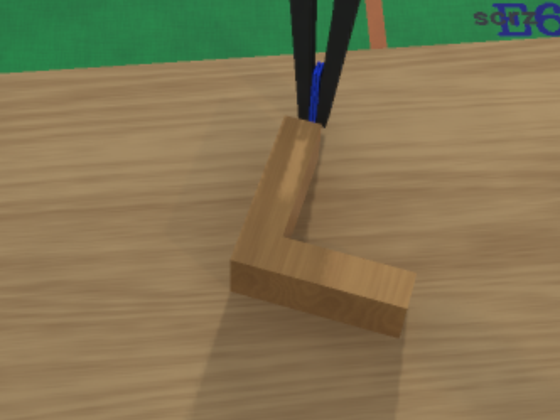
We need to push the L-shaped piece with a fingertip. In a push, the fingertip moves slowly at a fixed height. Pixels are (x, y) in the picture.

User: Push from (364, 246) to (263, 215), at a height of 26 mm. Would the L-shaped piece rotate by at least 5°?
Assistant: No.
